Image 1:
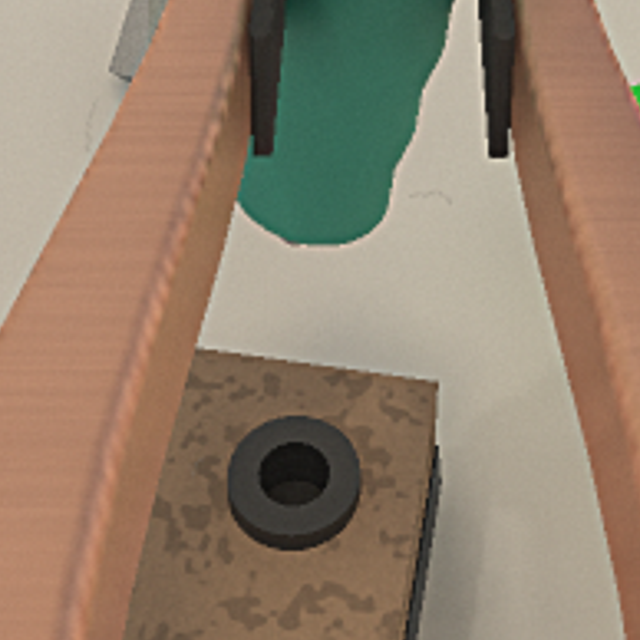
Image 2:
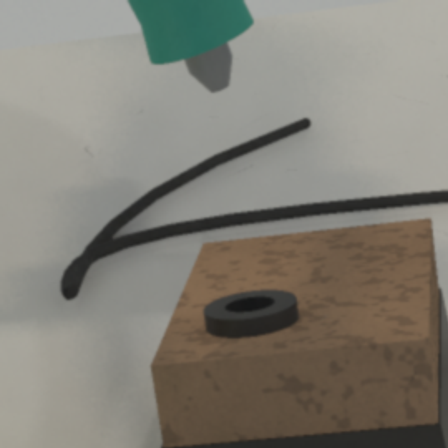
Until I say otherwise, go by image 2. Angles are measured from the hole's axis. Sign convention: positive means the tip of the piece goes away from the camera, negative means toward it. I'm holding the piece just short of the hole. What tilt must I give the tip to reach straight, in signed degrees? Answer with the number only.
-3
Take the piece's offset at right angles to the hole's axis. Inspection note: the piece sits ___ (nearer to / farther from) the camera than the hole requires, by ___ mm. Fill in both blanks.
Nearer to, 4.6 mm
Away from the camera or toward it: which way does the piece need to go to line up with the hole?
away
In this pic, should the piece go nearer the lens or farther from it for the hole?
Farther
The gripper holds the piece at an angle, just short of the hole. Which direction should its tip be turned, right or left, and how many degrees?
Left, 13 degrees
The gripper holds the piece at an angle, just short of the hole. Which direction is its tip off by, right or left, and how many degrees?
Right, 13 degrees
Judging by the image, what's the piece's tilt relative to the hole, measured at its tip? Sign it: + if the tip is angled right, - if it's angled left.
13°
